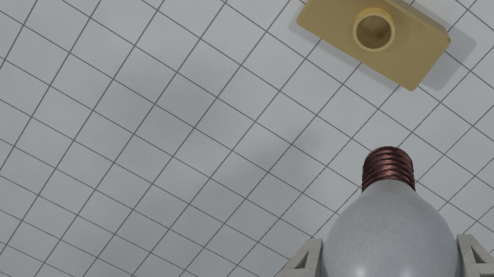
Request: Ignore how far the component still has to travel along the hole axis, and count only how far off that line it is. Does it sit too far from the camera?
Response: Yes.
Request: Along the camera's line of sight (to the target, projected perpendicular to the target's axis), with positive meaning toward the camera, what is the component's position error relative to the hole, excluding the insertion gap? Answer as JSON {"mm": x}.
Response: {"mm": -18.3}
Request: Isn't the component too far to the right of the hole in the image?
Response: Yes
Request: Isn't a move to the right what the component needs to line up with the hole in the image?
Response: No
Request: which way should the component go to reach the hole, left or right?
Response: left
